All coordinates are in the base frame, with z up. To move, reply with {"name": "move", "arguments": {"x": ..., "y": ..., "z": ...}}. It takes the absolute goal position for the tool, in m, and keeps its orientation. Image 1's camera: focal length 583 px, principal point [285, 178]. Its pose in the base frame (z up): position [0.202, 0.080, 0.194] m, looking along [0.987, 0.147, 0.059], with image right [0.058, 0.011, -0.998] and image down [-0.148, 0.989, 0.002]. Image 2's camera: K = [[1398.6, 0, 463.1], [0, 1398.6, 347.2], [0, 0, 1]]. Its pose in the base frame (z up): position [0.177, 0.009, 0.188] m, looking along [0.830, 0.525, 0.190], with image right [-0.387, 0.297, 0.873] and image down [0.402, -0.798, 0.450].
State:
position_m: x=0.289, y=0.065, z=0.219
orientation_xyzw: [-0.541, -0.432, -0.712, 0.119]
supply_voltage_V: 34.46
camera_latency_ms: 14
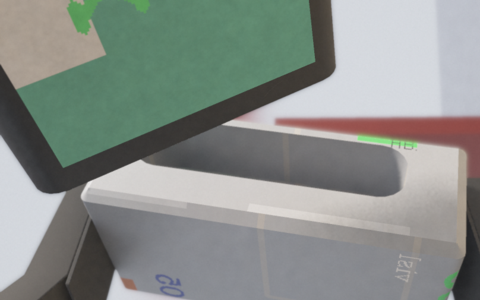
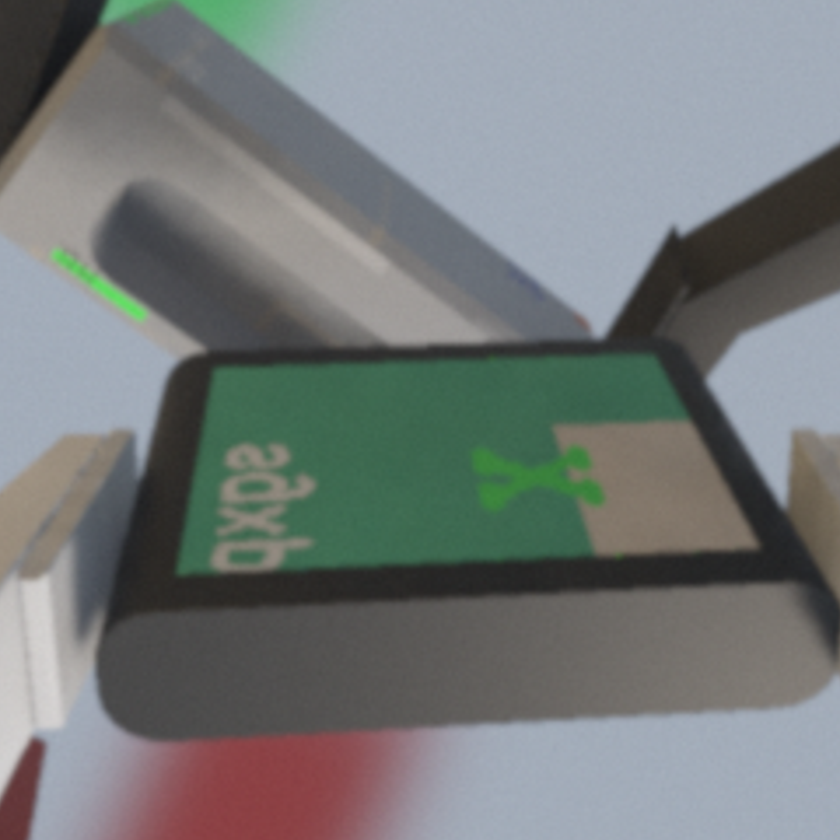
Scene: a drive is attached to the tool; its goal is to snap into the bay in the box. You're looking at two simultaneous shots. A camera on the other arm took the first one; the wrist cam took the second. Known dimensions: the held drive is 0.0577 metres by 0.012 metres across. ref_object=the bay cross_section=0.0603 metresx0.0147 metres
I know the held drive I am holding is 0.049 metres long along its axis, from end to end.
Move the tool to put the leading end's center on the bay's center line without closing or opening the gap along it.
{"name": "move", "arguments": {"x": 0.297, "y": 0.058, "z": 0.207}}
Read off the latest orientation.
[-0.541, -0.432, -0.712, 0.119]
